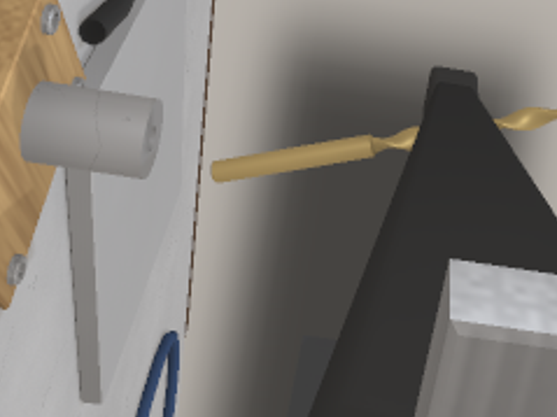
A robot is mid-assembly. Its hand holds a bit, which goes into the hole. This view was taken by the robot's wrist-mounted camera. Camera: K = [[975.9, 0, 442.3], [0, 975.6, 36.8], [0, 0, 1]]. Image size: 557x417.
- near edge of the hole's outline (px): [149, 138]
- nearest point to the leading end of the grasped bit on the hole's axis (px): [215, 148]
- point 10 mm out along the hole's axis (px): [211, 148]
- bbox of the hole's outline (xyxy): [148, 126, 155, 151]
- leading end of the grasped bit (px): [213, 172]
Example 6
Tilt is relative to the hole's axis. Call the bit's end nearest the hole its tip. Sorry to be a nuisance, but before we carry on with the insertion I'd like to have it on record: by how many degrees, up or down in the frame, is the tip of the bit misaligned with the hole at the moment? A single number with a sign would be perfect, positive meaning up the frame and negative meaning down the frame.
-18°
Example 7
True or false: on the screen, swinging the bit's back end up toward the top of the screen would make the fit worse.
True
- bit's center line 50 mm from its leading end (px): [499, 123]
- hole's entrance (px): [152, 139]
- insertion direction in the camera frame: [-0.98, -0.16, -0.07]
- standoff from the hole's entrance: 10.8 mm
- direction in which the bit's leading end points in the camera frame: [-0.98, 0.17, 0.06]
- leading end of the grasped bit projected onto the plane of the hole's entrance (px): [150, 162]
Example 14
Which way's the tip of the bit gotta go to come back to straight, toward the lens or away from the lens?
Toward
